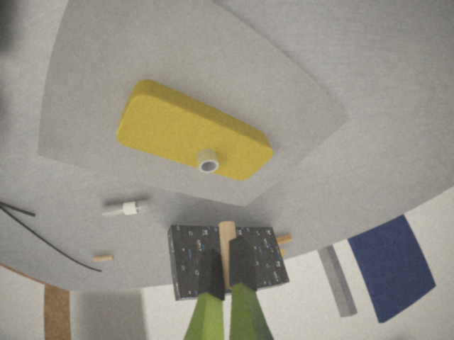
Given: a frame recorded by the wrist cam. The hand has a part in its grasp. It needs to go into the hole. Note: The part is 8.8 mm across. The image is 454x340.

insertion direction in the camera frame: [-0.20, -0.77, 0.61]

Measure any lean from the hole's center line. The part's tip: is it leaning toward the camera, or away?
toward

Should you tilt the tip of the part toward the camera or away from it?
away
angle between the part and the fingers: 27.5°

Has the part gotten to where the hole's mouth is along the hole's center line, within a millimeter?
no

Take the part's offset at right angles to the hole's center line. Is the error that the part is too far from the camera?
Yes
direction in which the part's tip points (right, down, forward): [-0.10, -0.86, 0.49]
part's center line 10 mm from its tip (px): (228, 240)
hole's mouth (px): (208, 166)
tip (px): (226, 223)
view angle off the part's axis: 73.8°
